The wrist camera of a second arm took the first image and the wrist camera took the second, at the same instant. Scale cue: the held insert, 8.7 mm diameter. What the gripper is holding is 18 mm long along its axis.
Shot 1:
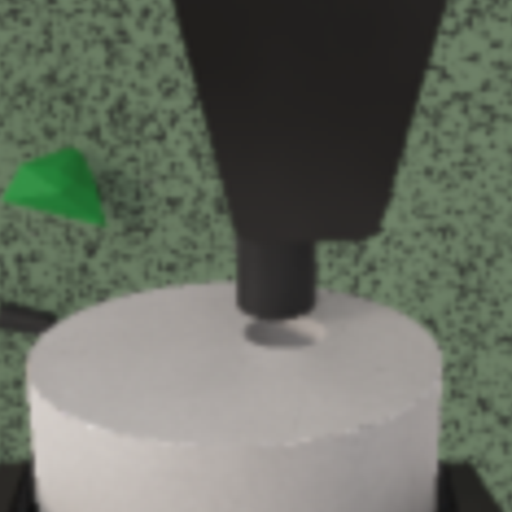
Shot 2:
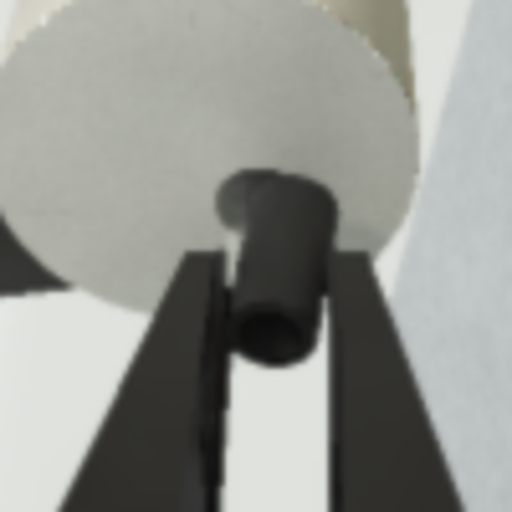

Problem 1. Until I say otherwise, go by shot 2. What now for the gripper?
Tilt the held insert's rear end 6.3° right, pivoting on its tip. Shift the held insert 3.5 mm left and 1.1 mm away from the camera. Then guide it straight in.
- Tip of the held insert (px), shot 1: (276, 302)
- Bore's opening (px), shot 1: (284, 332)
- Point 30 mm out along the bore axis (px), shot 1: (284, 45)
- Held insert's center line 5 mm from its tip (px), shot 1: (276, 260)
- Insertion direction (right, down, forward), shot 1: [0.00, 0.91, 0.42]
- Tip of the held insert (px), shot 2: (295, 210)
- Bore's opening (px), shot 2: (259, 204)
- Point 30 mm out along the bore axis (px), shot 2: (247, 431)
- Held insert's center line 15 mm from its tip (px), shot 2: (274, 315)
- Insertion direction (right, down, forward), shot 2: [0.01, -0.60, 0.80]
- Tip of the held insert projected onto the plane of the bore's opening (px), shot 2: (295, 196)
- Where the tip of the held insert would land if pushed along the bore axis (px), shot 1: (276, 319)
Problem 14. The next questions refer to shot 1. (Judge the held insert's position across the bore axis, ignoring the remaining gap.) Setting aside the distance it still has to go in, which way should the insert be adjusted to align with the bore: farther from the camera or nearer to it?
Nearer
